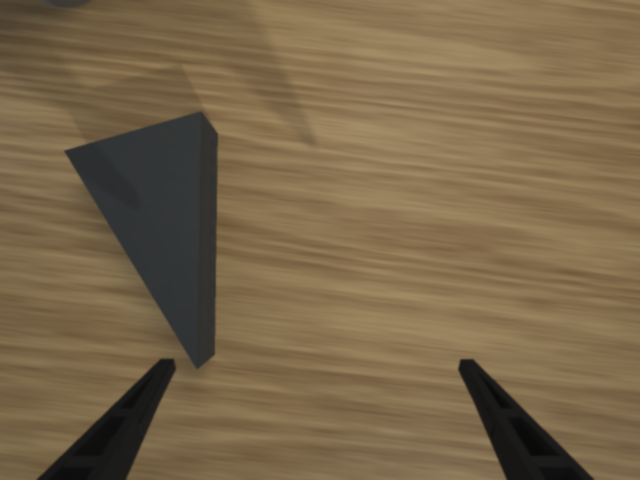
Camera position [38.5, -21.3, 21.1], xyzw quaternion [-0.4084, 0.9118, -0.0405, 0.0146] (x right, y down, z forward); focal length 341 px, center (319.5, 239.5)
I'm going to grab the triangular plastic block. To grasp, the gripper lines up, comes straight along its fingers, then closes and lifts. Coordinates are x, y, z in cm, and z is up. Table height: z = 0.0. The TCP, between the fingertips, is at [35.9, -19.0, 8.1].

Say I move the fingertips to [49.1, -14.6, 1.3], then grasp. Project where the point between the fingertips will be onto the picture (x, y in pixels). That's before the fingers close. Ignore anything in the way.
[112, 210]

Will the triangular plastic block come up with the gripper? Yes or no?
No

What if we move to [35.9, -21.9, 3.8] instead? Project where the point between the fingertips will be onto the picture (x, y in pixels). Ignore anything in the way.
[361, 300]

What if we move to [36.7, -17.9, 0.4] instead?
[295, 329]
